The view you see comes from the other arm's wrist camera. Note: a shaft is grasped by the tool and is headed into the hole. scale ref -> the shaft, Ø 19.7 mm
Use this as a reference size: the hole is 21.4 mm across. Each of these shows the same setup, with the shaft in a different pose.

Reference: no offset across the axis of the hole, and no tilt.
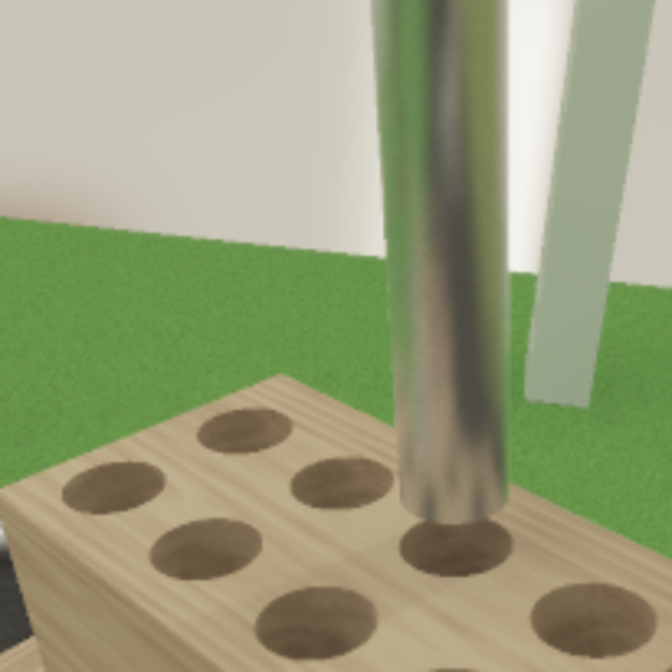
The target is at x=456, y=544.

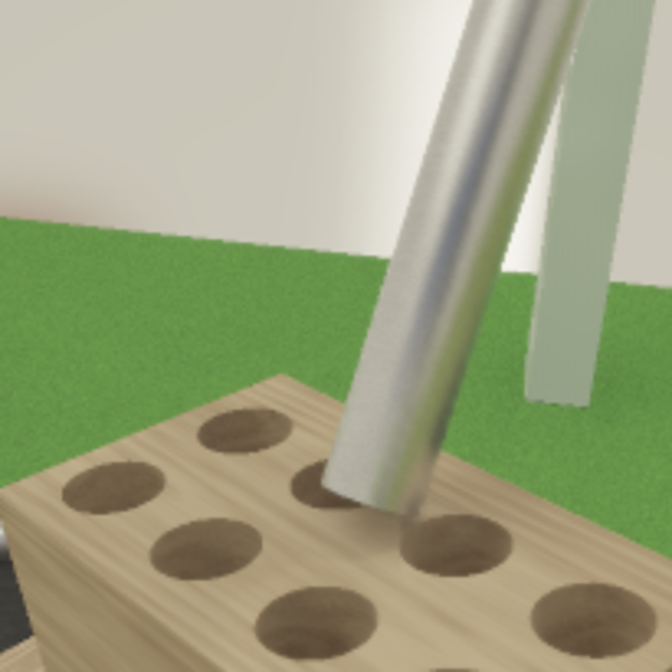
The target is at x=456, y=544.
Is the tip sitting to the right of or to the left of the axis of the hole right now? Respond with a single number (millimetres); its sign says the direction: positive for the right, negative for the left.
-15.5

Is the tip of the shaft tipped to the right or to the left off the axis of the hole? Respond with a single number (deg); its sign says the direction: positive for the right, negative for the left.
-21
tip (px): x=370, y=498

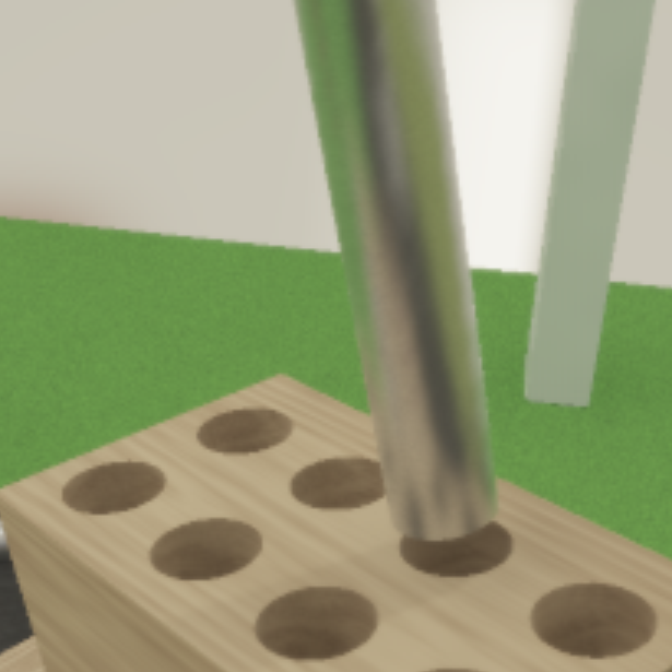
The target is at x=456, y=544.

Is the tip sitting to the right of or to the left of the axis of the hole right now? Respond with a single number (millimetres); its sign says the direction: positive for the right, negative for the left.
-1.9

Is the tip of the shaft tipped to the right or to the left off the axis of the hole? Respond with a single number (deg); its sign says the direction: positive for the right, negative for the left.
6
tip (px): x=444, y=510

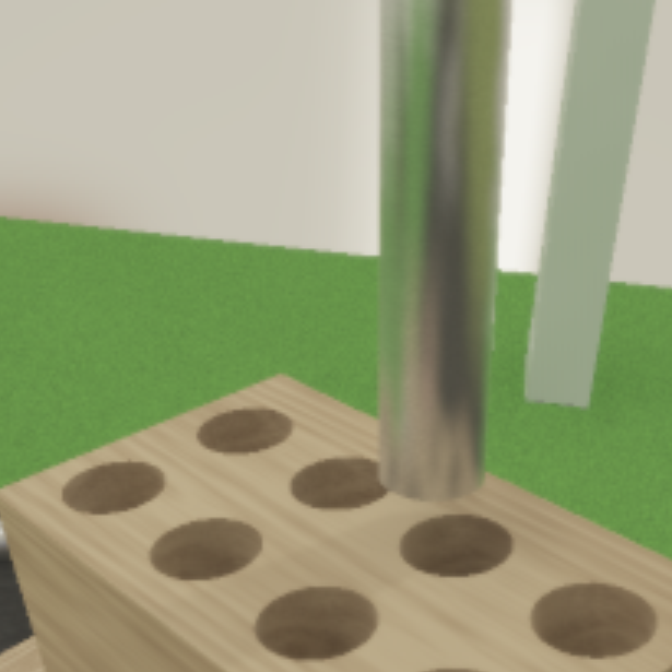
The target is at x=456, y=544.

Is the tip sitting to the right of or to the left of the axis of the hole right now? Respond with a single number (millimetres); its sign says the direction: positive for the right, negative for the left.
-4.1

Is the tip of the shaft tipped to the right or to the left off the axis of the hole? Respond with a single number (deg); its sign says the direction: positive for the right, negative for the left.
-4
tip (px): x=431, y=475

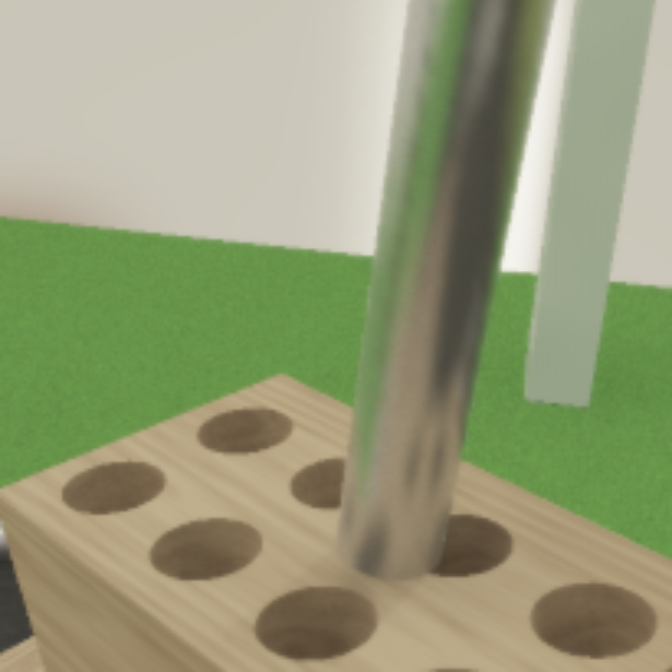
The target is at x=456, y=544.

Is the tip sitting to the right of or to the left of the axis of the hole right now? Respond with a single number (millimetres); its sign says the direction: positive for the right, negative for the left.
-12.4

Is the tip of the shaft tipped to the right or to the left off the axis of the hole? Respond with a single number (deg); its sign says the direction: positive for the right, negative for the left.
-11
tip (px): x=388, y=546

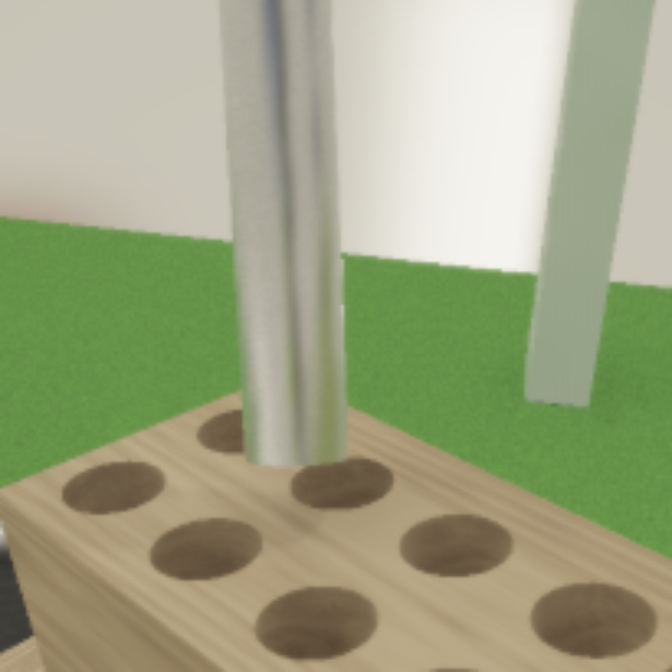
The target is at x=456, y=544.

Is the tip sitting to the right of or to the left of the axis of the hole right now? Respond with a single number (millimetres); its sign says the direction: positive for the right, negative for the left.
-28.6

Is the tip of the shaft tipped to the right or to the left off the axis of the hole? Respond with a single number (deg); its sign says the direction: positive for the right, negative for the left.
-3
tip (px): x=297, y=458

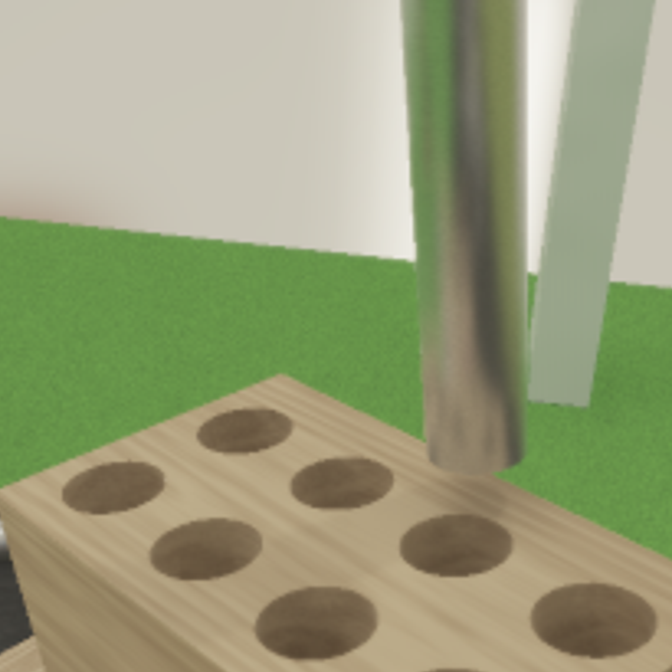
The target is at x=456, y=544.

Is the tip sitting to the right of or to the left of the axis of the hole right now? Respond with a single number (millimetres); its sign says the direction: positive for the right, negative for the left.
4.4

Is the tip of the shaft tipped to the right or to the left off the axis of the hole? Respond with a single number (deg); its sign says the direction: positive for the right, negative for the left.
1
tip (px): x=477, y=449

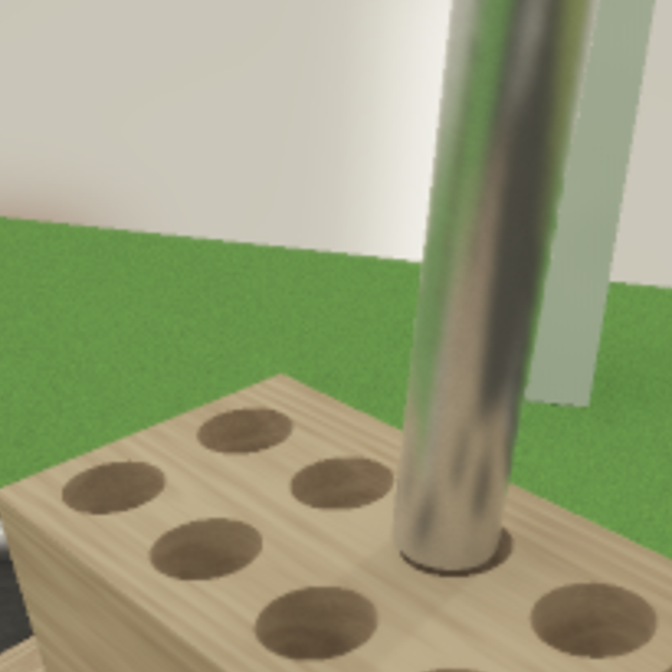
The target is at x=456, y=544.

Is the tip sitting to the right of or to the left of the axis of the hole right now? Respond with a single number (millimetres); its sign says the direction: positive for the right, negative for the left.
-2.0

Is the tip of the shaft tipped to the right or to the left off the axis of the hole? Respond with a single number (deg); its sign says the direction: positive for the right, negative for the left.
-8
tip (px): x=444, y=536
